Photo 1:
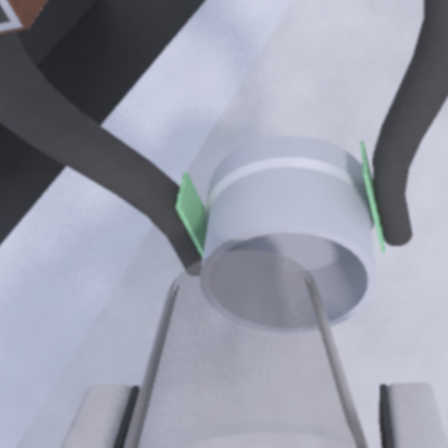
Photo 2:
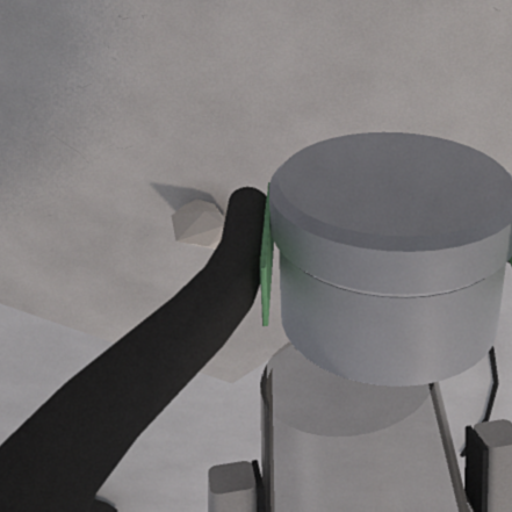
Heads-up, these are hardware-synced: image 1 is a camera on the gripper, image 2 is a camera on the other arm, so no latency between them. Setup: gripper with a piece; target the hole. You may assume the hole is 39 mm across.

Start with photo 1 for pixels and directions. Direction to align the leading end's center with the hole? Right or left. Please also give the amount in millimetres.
Right, 10.5 mm
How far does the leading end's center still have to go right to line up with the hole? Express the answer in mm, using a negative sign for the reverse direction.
10.5
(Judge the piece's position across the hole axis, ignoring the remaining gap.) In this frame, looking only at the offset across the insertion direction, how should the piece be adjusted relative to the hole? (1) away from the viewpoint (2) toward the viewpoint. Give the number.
1
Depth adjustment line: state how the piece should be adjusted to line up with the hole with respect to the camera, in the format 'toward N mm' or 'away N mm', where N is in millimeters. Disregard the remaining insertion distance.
away 5.1 mm
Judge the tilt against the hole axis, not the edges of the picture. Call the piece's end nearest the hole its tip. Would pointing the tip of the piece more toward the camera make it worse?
No
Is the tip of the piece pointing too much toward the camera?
No
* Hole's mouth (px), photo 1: (288,284)
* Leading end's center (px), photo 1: (243,303)
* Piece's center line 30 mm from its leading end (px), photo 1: (245,438)
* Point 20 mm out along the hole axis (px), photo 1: (287,363)
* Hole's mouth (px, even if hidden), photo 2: (388,311)
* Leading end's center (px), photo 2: (347,373)
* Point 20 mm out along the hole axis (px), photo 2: (384,388)
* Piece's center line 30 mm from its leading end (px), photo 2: (361,488)
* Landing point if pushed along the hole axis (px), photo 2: (347,336)
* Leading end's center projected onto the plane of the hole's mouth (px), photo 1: (246,270)
